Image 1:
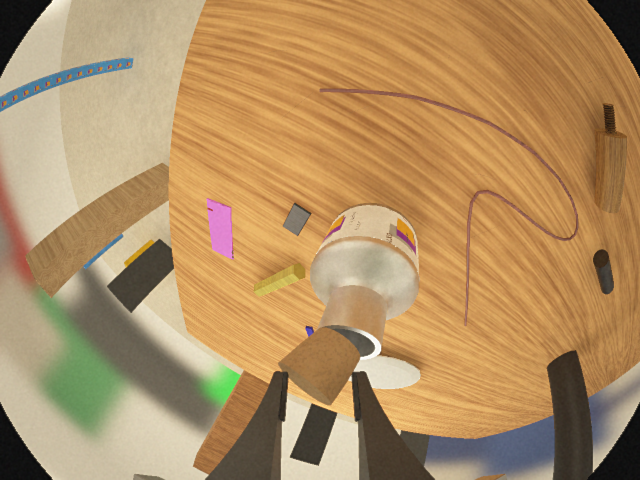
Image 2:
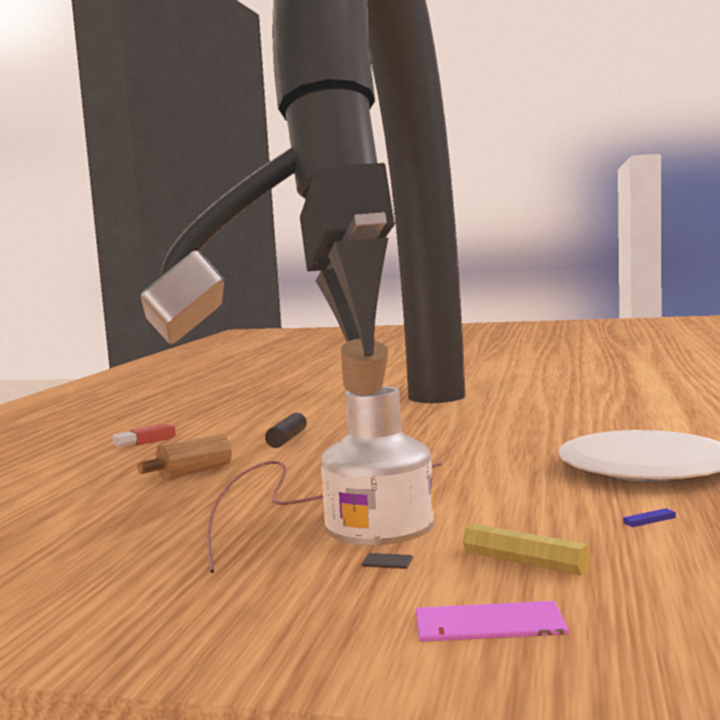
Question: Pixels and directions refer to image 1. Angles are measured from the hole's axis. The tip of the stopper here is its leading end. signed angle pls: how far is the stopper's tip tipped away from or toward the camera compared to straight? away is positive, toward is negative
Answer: -3°
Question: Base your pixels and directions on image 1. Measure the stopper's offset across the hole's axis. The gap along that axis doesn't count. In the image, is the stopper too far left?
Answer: Yes
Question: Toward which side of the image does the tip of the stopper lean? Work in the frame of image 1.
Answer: Right
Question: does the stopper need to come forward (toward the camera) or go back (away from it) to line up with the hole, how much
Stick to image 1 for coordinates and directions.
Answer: back, 6.0 mm
